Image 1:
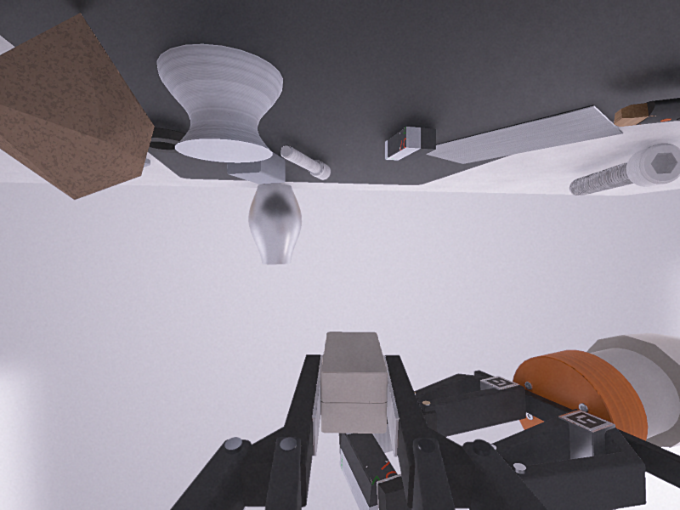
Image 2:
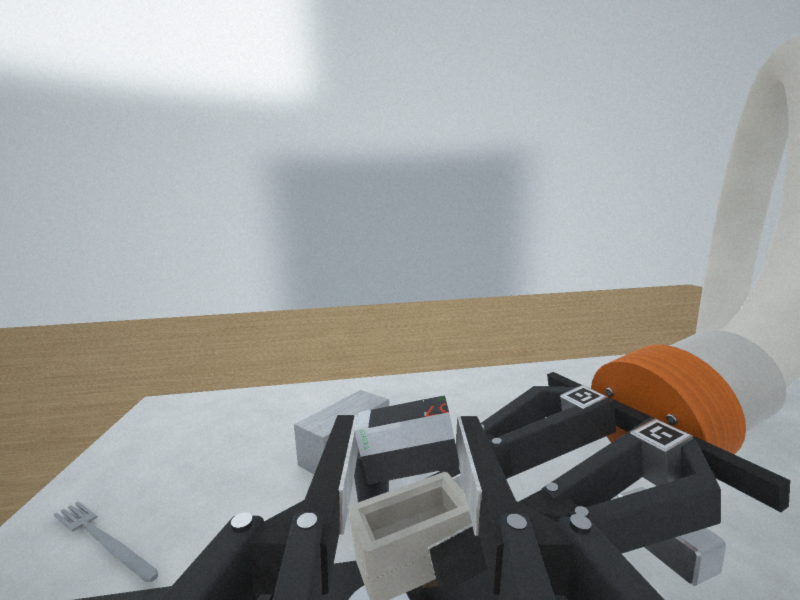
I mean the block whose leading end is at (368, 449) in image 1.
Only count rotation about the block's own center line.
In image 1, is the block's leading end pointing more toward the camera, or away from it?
toward
